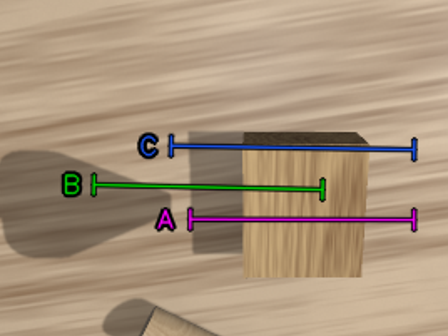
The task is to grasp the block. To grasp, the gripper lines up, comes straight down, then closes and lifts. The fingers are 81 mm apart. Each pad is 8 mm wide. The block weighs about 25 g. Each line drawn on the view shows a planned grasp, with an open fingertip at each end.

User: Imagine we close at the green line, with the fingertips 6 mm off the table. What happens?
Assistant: A finger hits the block on the way in.
